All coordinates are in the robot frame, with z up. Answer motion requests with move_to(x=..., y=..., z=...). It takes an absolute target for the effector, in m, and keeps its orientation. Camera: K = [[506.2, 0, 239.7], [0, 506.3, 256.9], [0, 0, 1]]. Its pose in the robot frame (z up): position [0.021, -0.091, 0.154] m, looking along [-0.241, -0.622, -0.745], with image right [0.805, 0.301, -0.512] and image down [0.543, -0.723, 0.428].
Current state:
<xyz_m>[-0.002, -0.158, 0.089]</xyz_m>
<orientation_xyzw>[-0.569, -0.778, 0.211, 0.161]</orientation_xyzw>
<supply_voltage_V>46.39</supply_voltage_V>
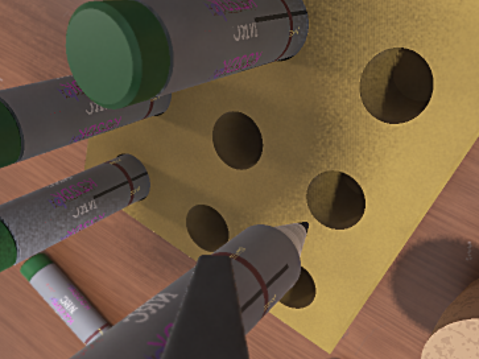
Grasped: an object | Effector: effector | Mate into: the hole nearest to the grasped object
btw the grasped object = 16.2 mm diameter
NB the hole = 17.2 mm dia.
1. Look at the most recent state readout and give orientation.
[-0.569, -0.778, 0.211, 0.161]

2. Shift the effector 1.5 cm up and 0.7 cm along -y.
move_to(x=-0.002, y=-0.165, z=0.104)

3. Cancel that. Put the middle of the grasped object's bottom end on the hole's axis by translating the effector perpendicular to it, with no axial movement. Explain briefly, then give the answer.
Now at [-0.002, -0.158, 0.089]
Move by [0.001, 0.000, 0.000]
x: -0.002 + 0.001 = -0.001
y: -0.158 + 0.000 = -0.158
z: 0.089 + 0.000 = 0.089
Answer: move_to(x=-0.001, y=-0.158, z=0.089)
